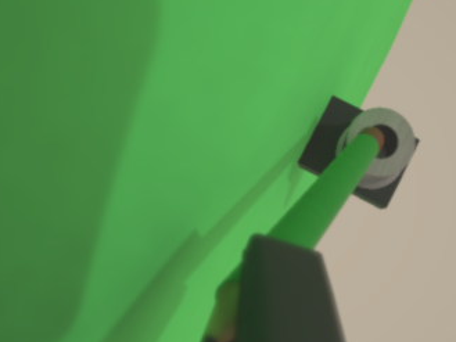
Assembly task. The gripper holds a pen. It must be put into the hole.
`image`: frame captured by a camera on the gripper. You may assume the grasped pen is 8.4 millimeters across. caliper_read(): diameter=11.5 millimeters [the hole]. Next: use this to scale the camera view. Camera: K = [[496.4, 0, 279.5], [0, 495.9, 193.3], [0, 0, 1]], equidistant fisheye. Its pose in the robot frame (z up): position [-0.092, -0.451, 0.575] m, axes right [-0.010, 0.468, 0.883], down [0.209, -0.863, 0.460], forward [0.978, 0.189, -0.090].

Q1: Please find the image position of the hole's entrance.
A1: (381, 141)
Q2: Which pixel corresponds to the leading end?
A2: (371, 138)
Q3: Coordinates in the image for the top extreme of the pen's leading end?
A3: (370, 128)
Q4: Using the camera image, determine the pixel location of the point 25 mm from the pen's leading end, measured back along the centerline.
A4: (353, 161)
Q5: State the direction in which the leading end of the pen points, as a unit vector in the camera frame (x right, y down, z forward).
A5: [0.36, -0.35, 0.87]
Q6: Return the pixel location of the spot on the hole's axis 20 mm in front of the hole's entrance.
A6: (390, 130)
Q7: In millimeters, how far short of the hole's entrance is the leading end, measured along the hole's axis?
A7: Hard to tell from nearly end-on: about 0 to 16 mm. A look from the side would help.
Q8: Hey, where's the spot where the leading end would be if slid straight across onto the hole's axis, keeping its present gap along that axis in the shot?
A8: (383, 138)
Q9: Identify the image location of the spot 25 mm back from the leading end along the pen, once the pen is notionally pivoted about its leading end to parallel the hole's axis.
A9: (382, 122)
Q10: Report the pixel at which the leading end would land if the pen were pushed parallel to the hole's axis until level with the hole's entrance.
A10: (369, 141)
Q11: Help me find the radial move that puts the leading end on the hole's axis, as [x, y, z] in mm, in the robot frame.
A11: [-0.3, 1.6, 3.3]
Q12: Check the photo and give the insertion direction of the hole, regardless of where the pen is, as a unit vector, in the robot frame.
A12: [0.99, 0.17, 0.00]
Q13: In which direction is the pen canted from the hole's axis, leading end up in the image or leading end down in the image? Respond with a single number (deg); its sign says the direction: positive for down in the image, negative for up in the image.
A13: -23
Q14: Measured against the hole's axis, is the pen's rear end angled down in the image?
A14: Yes
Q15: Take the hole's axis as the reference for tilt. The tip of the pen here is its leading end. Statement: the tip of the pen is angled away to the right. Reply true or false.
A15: true
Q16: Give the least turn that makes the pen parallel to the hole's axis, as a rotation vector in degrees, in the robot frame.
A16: [-1, 5, -29]
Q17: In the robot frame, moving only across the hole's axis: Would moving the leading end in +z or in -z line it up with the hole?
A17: +z
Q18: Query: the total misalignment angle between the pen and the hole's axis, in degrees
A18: 30
